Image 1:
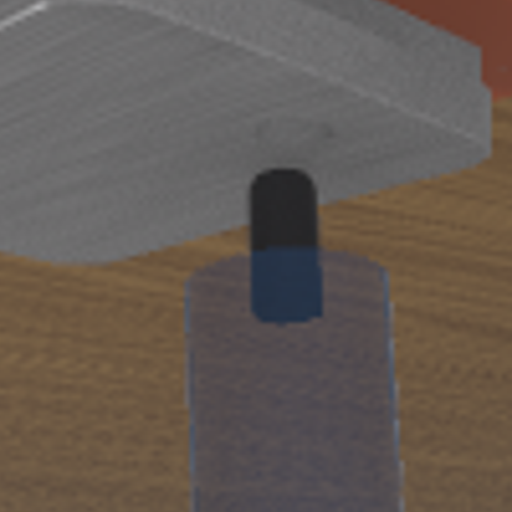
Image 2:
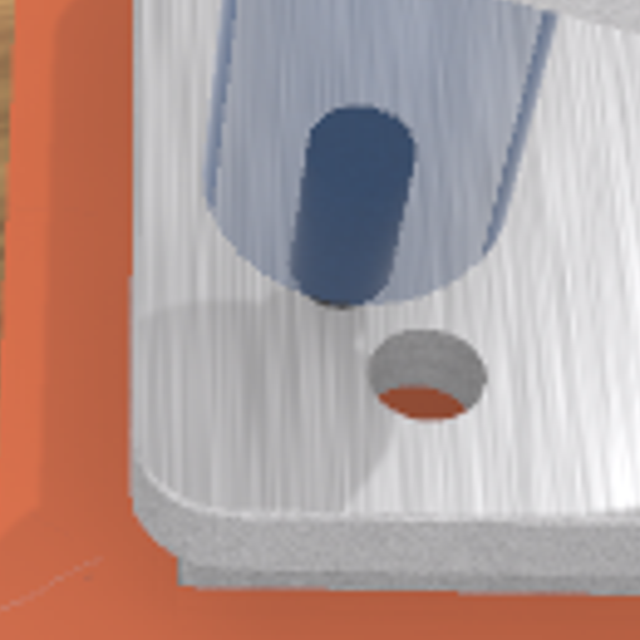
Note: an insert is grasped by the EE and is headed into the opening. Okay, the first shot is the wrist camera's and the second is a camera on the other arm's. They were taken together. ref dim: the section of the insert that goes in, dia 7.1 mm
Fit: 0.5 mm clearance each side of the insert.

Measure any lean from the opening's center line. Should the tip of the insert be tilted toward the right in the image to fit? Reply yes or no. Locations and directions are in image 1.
yes

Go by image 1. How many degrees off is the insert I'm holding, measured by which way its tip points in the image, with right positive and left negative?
-3°

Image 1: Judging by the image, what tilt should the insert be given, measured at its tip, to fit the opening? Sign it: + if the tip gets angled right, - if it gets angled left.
3°

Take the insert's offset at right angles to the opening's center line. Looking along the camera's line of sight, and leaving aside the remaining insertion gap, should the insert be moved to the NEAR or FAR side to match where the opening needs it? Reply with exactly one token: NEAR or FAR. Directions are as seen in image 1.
NEAR

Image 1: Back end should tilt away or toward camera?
away

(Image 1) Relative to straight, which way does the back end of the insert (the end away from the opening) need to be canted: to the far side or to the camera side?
Far side

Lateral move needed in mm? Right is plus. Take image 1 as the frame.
1 mm

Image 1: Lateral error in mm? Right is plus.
-1 mm

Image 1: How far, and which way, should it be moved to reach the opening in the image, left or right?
1 mm right
